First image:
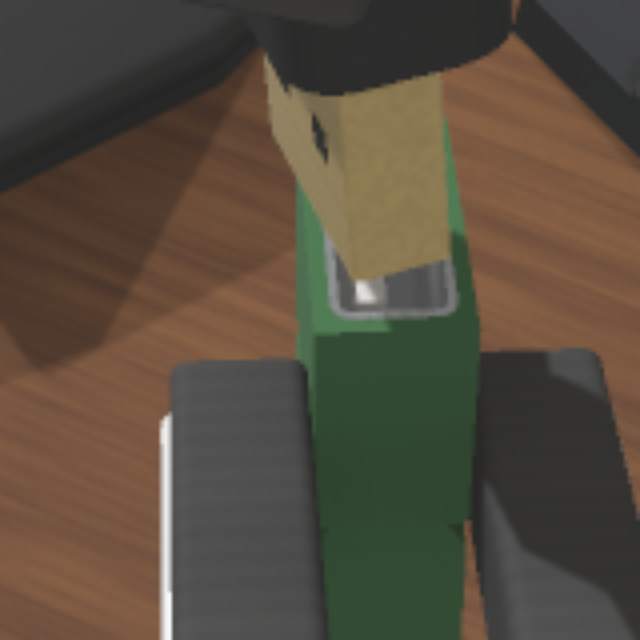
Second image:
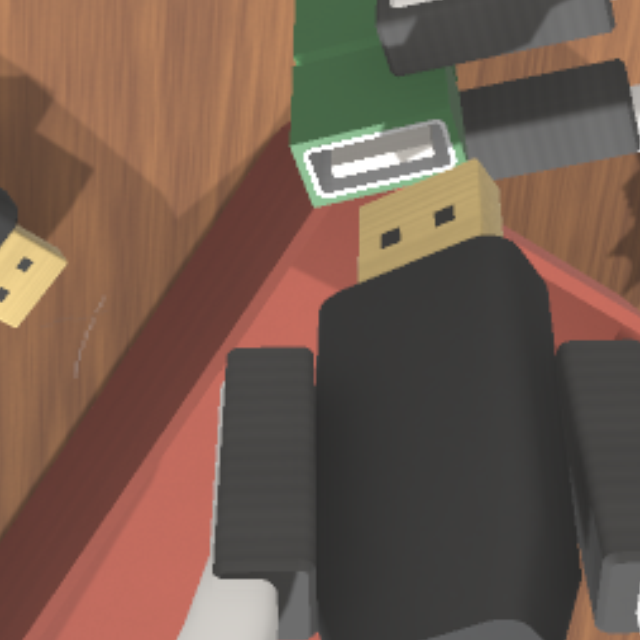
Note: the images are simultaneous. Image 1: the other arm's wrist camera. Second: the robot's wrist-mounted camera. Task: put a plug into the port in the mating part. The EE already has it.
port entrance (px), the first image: [383, 219]
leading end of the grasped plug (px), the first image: [357, 194]
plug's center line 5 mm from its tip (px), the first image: [350, 104]
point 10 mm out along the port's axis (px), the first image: [388, 53]
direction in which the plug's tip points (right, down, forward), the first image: [0.09, 0.84, 0.54]
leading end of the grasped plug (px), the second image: [428, 197]
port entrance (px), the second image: [380, 159]
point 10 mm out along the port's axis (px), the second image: [383, 229]
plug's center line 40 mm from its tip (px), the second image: [443, 605]
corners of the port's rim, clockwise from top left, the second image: [307, 153], [439, 121], [452, 164], [322, 194]
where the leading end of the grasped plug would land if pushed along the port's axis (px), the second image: [425, 162]
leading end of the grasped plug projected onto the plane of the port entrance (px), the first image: [356, 276]

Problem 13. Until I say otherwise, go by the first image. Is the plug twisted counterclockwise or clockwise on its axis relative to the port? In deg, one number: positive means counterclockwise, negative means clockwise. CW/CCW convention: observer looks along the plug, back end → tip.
15.1

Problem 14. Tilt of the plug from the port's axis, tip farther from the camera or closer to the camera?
closer

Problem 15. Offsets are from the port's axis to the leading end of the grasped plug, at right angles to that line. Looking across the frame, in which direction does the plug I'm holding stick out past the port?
To the left.

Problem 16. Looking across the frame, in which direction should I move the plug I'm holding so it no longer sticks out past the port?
To the right.

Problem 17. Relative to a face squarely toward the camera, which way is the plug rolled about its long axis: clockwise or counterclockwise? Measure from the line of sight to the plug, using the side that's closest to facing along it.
counterclockwise

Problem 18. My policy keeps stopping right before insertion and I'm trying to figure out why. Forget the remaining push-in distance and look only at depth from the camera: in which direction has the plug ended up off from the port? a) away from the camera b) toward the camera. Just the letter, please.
b

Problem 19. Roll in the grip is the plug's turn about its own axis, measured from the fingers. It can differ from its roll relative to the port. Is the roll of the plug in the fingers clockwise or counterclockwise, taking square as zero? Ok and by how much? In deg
counterclockwise, 31.1°

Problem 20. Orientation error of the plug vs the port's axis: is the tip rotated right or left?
right

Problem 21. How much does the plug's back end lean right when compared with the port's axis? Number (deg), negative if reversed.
-4.6
